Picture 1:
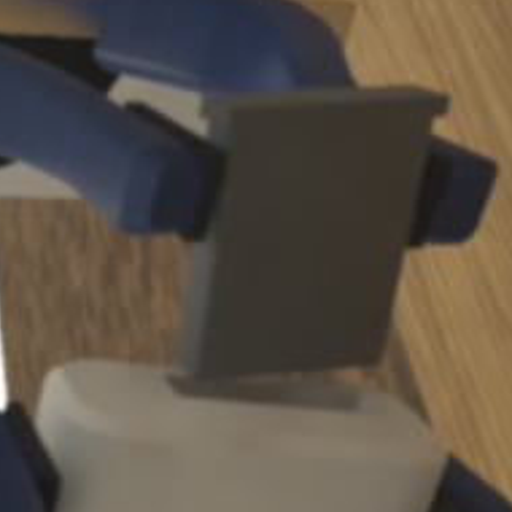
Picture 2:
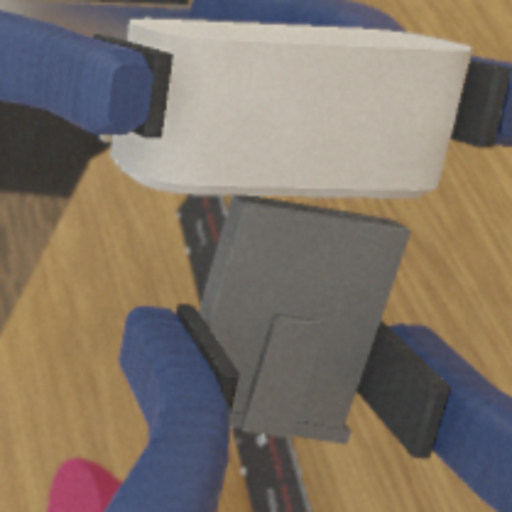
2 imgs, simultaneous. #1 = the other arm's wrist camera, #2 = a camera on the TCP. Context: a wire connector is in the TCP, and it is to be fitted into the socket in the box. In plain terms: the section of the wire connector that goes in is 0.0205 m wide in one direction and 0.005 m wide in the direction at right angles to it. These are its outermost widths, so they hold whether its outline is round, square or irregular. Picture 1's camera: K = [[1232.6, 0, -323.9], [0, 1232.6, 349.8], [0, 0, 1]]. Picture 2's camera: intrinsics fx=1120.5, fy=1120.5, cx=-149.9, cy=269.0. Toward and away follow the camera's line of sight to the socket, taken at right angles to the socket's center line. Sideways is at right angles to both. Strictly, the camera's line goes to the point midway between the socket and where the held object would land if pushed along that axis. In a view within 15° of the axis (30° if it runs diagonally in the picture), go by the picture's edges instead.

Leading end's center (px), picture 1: x=276, y=364
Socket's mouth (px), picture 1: x=271, y=394
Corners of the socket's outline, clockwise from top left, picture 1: x=161, y=373, x=360, y=391, x=385, y=415, x=178, y=396
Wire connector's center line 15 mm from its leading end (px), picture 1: x=300, y=228
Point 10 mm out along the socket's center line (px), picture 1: x=297, y=305
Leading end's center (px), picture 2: x=321, y=210
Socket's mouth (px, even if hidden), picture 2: x=308, y=185
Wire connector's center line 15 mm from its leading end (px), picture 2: x=285, y=325
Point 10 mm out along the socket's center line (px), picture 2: x=292, y=263
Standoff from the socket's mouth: 2 mm
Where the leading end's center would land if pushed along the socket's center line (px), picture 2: x=325, y=191
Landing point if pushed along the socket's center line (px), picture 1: x=270, y=385
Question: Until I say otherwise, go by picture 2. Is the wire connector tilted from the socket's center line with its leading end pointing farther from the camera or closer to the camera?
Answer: Farther
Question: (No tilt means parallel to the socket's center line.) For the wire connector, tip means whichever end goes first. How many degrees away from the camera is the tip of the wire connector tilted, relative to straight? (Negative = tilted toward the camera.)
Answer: 3°
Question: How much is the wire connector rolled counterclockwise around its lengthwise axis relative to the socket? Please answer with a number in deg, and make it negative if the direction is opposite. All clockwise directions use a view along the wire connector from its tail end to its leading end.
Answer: 9
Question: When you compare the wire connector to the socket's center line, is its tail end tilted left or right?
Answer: Left
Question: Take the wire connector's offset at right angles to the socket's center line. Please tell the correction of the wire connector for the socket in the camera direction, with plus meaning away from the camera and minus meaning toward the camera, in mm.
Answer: +2 mm
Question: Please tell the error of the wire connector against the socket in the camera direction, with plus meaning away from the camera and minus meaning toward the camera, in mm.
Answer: -2 mm
